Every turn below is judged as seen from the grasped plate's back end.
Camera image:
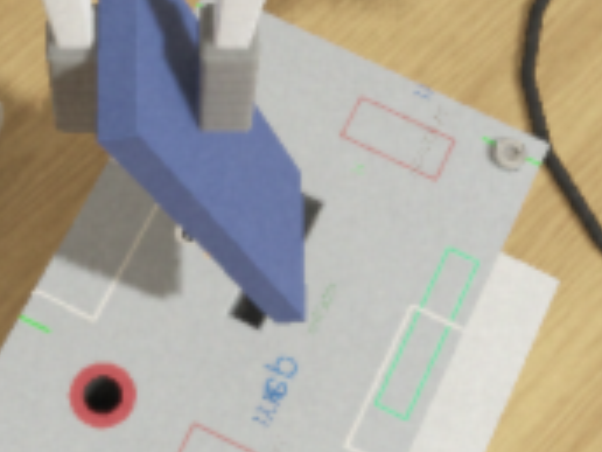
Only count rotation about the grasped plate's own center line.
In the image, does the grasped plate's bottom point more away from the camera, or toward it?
Away
